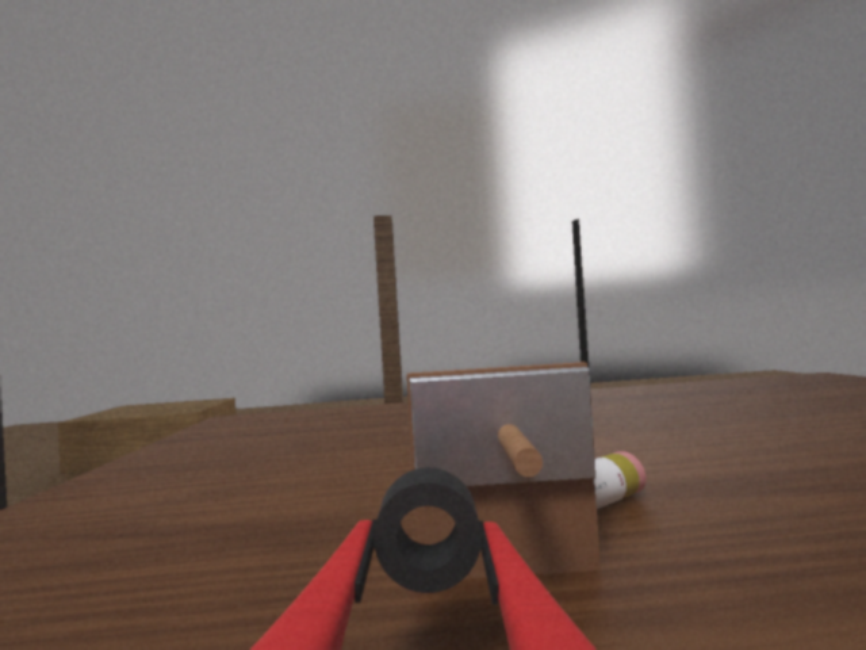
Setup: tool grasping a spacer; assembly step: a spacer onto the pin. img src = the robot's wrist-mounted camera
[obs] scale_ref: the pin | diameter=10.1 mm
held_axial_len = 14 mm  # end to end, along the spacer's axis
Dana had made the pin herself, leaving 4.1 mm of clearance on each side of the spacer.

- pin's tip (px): (528, 462)
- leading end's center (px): (428, 515)
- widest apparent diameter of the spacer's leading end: 98 px
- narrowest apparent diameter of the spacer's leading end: 96 px
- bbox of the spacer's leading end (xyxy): [380, 467, 475, 564]
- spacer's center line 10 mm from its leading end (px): (427, 530)
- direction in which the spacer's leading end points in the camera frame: [-0.01, 0.04, 1.00]
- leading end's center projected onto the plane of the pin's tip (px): (428, 503)
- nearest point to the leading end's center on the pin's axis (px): (535, 471)
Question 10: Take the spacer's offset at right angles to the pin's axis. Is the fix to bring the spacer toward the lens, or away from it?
Toward the lens, 3.4 mm.
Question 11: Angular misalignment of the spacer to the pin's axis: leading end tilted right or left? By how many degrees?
1° left
